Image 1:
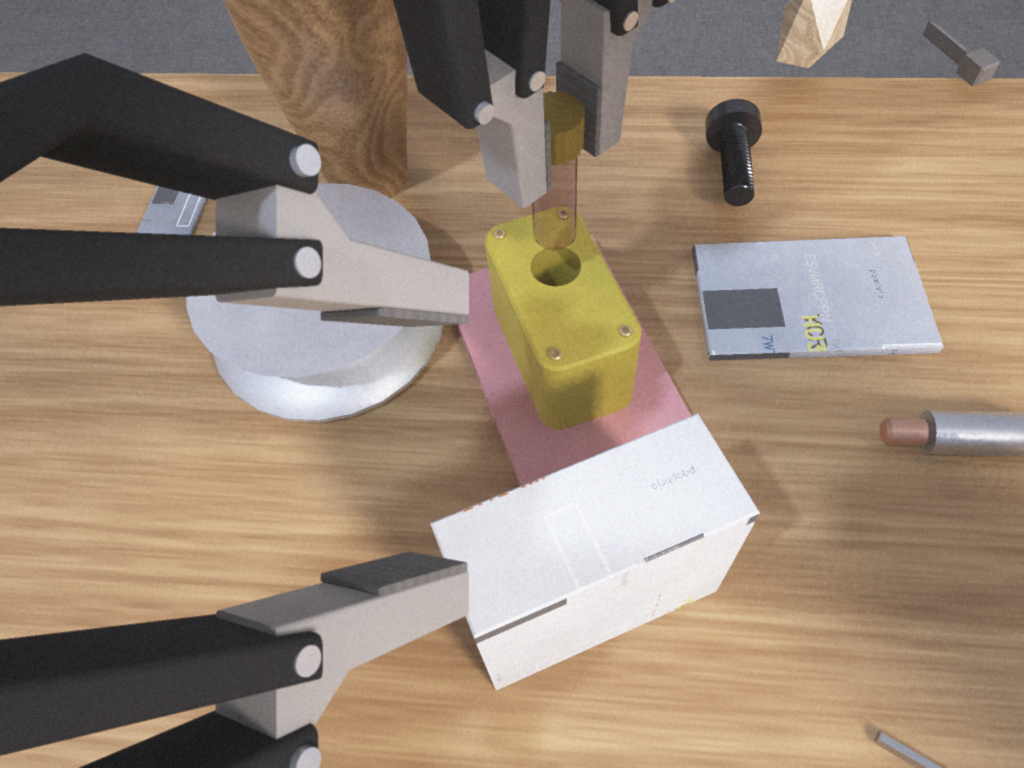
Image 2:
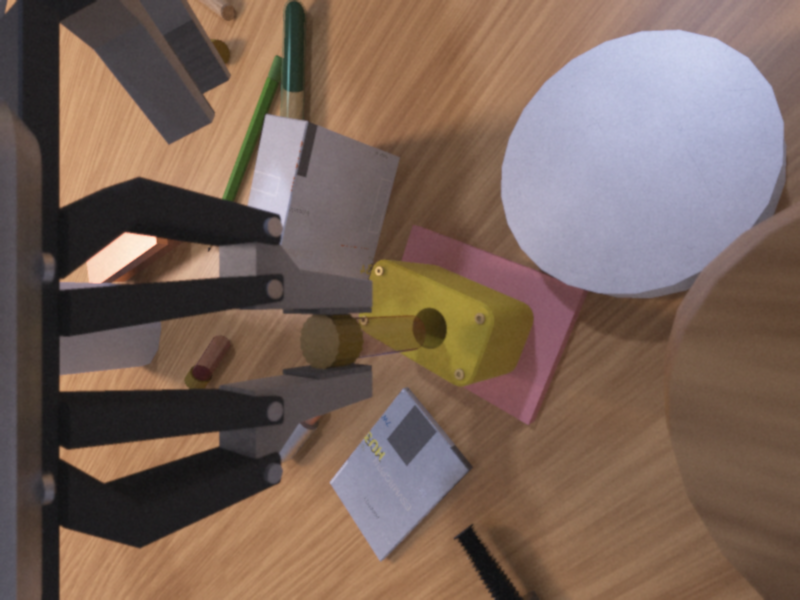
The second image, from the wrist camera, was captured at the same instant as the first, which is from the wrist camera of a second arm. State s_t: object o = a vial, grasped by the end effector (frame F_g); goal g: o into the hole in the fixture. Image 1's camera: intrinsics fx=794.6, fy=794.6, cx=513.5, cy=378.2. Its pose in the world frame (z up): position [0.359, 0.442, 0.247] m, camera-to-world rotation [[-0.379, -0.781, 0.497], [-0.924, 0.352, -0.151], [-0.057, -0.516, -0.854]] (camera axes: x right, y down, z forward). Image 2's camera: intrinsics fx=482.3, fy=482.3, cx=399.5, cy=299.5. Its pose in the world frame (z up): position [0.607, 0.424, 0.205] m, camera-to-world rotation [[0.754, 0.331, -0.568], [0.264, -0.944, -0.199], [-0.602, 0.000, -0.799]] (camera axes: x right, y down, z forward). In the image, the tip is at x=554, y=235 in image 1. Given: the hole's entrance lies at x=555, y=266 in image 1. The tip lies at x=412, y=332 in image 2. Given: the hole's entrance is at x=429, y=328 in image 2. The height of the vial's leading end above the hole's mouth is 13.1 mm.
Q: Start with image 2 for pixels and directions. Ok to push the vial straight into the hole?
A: Yes. It's lined up and straight, so slide it straight in.

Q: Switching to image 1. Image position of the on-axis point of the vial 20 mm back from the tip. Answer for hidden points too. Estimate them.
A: x=554, y=189

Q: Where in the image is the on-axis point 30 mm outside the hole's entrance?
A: x=554, y=200

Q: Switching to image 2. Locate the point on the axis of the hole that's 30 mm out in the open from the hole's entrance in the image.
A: x=381, y=332

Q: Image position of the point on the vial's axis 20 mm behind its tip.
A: x=378, y=335

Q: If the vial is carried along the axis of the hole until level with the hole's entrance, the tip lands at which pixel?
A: x=431, y=330

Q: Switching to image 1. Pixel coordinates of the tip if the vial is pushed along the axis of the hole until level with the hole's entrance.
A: x=555, y=262
